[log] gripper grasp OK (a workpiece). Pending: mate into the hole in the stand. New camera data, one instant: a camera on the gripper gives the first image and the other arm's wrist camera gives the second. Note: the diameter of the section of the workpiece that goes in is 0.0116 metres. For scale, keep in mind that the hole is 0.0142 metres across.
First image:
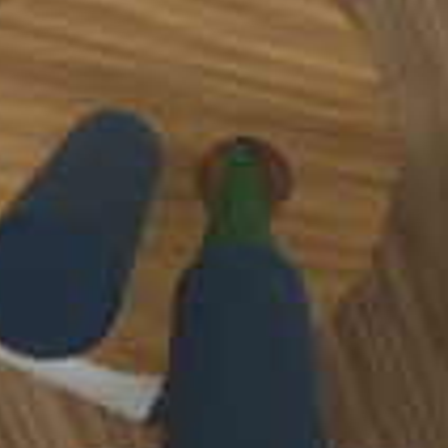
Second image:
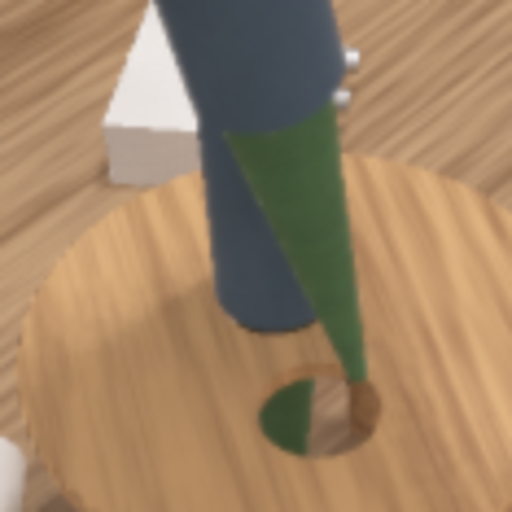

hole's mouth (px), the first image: [242, 184]
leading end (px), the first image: [235, 149]
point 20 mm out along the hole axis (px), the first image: [244, 216]
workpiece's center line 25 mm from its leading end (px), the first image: [238, 222]
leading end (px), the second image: [358, 374]
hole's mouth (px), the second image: [318, 409]
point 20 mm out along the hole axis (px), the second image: [312, 281]
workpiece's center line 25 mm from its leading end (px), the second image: [313, 229]
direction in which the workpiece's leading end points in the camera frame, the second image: [0.21, 0.61, 0.76]
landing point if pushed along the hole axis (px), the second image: [358, 385]
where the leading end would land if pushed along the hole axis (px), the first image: [235, 146]
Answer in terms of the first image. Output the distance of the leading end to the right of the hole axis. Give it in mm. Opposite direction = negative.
-1.0
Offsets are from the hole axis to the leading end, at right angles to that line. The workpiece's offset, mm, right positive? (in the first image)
-1.0 mm
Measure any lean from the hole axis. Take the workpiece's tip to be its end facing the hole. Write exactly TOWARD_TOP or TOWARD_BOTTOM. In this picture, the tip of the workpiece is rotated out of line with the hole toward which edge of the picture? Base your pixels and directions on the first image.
TOWARD_TOP
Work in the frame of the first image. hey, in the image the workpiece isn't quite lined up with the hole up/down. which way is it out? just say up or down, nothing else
up
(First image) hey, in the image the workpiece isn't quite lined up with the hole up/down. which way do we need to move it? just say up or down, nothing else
down
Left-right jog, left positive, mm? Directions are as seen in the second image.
4.5 mm
